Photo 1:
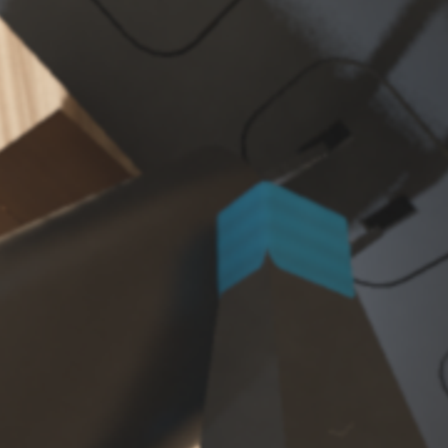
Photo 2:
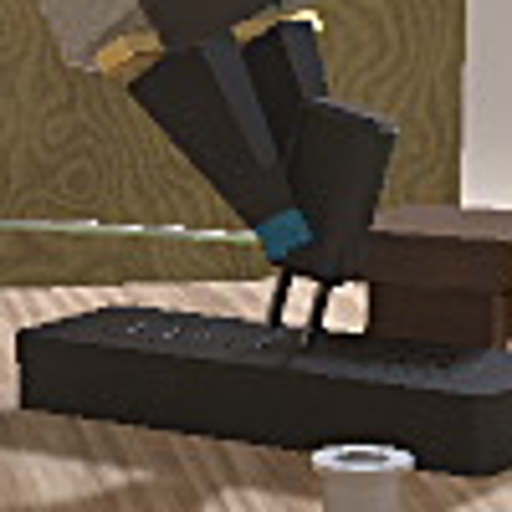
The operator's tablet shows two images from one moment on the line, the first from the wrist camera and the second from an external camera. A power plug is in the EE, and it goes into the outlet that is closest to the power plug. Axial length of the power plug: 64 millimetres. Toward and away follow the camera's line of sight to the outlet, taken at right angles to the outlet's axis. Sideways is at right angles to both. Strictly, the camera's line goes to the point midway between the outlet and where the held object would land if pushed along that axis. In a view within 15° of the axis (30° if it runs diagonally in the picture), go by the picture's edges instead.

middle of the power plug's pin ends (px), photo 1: (338, 198)
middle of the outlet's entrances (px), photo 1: (356, 180)
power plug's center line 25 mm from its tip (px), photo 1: (216, 273)
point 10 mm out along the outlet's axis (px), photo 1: (331, 218)
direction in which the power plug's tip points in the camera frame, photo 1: [0.65, -0.37, 0.66]
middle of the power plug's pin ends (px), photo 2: (289, 337)
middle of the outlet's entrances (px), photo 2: (284, 346)
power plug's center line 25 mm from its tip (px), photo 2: (313, 249)
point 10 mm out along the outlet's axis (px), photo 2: (284, 309)
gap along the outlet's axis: 2.0 mm
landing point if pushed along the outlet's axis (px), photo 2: (289, 344)
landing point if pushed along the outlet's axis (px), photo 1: (343, 190)
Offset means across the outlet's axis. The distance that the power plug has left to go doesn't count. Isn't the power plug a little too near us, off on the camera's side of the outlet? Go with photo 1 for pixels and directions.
No
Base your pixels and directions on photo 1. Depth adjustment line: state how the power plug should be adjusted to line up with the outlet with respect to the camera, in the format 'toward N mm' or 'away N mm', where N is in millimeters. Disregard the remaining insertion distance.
toward 2.4 mm
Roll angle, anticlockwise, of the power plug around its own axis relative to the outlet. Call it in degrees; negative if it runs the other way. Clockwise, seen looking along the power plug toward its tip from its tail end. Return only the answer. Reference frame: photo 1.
0
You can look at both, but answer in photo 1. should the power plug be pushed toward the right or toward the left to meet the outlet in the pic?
toward the right
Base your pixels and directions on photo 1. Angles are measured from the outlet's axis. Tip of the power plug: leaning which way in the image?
Right
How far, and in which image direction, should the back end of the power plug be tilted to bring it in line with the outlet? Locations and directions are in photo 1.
15° to the right
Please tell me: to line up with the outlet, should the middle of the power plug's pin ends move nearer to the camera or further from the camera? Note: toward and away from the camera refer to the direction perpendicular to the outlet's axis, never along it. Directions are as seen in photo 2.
nearer
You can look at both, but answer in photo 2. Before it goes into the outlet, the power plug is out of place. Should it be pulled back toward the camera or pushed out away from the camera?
Pulled back
